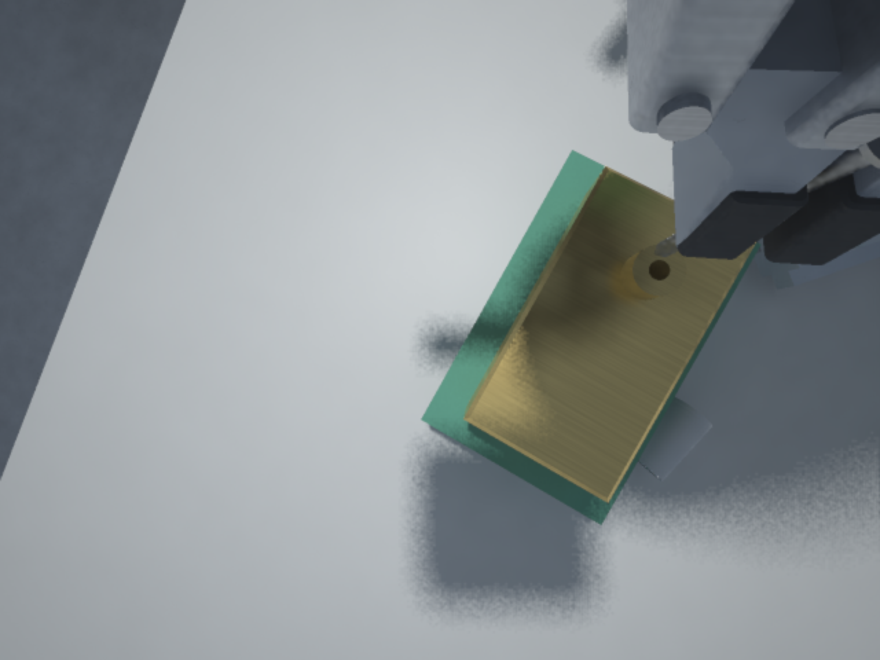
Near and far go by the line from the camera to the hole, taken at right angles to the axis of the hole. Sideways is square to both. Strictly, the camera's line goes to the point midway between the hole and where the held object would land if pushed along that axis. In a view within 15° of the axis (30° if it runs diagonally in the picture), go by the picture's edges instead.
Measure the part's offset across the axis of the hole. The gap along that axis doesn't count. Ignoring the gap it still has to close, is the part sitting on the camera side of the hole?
Yes

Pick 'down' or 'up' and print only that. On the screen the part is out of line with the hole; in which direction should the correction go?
down

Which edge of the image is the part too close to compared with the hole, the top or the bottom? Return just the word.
top

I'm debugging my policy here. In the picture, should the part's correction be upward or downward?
Downward
